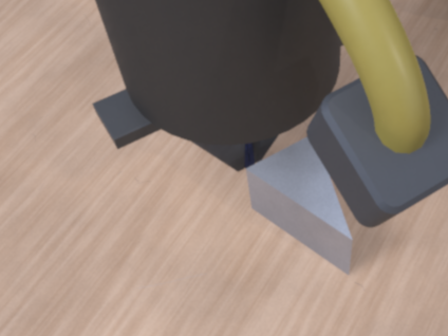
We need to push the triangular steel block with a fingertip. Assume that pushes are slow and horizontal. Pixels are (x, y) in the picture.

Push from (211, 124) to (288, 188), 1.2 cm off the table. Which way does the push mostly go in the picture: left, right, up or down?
right

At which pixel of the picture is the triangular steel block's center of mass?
(303, 199)

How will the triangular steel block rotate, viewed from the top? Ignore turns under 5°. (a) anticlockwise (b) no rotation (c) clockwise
b
